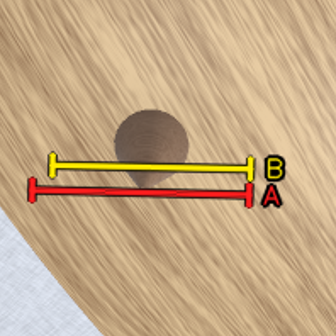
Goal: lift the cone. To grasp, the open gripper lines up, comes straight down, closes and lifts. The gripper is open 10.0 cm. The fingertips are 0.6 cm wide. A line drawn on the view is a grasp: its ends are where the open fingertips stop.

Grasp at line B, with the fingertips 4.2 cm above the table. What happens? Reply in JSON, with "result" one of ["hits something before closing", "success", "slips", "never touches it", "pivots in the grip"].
{"result": "success"}
